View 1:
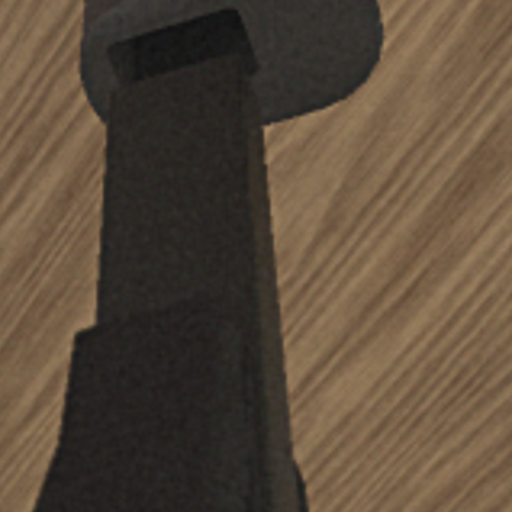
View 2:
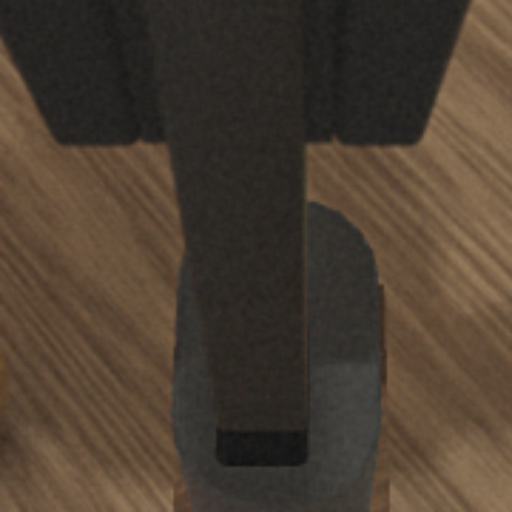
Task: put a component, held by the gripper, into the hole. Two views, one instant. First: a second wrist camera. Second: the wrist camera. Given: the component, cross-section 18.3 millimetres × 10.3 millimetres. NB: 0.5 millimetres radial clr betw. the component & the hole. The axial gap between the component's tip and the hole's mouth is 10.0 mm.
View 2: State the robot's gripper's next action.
It's lined up and straight, so slide it straight in.
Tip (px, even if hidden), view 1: [185, 99]
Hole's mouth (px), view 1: [182, 59]
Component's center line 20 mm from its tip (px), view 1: [186, 185]
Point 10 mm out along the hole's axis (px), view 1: [183, 97]
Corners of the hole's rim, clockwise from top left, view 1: [103, 46], [236, 4], [261, 72], [131, 112]
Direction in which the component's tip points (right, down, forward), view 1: [-0.01, -0.54, 0.84]
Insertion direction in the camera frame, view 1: [-0.01, -0.54, 0.84]
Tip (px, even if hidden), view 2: [263, 359]
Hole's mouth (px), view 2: [263, 391]
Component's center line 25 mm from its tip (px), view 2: [255, 264]
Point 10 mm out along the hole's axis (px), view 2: [260, 360]
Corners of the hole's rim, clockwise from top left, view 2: [219, 319], [308, 319], [308, 466], [214, 466]
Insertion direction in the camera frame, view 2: [0.00, 0.45, 0.89]
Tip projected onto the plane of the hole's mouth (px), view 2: [265, 390]
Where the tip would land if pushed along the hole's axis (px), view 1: [184, 61]
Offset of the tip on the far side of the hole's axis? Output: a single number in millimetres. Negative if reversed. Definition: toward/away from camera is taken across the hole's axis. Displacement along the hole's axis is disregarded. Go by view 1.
0
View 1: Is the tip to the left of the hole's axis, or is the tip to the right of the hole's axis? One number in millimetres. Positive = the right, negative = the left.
0
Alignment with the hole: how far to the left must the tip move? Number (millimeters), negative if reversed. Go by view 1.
0
